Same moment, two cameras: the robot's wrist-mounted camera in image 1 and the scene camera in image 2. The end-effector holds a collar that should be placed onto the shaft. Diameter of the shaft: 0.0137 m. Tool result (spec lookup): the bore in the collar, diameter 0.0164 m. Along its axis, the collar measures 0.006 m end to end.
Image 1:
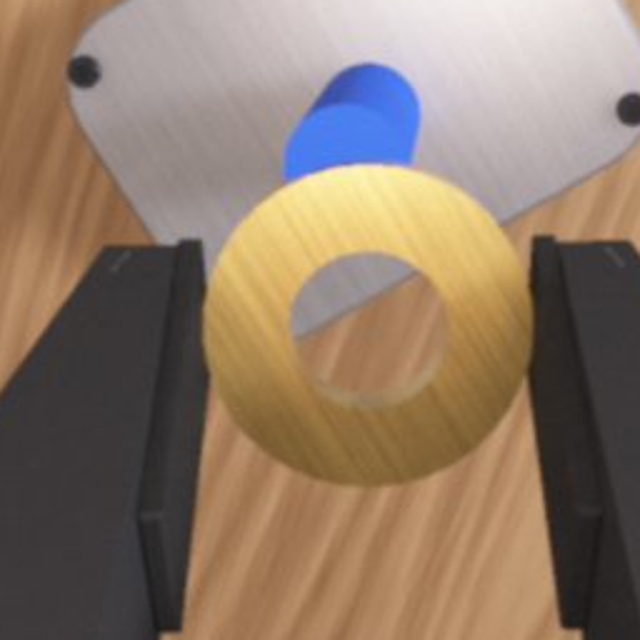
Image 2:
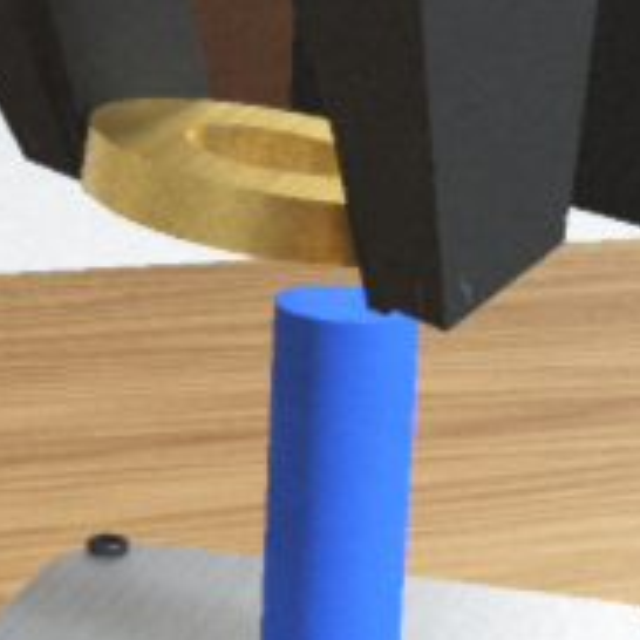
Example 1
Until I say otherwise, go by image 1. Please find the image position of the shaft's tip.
[345, 166]
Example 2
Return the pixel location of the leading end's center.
[367, 318]
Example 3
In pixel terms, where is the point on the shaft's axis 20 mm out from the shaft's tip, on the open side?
[328, 206]
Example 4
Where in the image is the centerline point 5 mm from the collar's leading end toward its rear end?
[368, 329]
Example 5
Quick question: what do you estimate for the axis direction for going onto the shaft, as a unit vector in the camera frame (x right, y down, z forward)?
[0.08, -0.31, 0.95]
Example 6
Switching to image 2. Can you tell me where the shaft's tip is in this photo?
[347, 303]
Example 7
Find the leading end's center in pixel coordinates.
[269, 213]
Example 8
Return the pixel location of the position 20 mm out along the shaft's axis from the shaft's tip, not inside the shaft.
[357, 90]
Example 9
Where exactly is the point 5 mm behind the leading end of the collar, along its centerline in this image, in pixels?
[278, 158]
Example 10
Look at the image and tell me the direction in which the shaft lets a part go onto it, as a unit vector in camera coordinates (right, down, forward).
[-0.09, 0.91, 0.40]
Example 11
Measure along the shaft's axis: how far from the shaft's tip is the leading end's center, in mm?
10.9 mm
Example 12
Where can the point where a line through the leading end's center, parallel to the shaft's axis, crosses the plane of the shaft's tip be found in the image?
[264, 332]
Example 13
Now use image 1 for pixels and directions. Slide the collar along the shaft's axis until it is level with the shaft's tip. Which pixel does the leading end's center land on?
[374, 290]
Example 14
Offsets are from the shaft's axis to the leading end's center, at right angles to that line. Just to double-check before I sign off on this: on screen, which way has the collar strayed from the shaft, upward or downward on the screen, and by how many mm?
Downward, 14.0 mm
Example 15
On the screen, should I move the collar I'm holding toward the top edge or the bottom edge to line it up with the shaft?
top
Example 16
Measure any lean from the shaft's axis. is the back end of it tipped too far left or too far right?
right
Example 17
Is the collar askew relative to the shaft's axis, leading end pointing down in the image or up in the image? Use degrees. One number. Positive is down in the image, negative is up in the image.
4.2
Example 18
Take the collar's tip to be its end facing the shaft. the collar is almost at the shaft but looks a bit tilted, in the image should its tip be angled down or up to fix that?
its tip should be angled up.
